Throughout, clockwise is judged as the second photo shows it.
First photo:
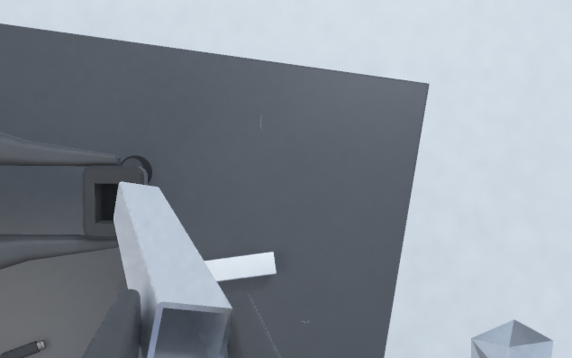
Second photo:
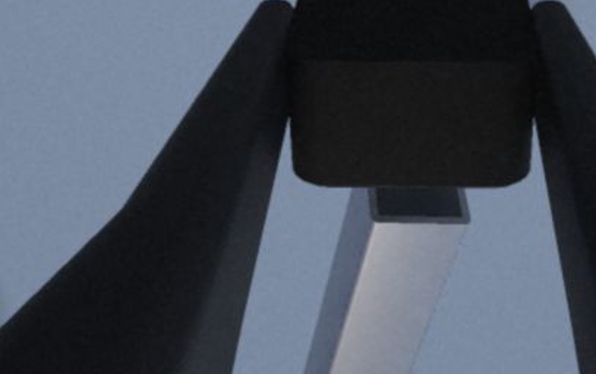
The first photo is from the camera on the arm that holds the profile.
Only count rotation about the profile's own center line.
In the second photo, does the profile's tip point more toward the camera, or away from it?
toward

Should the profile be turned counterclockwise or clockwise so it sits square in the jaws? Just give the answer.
clockwise
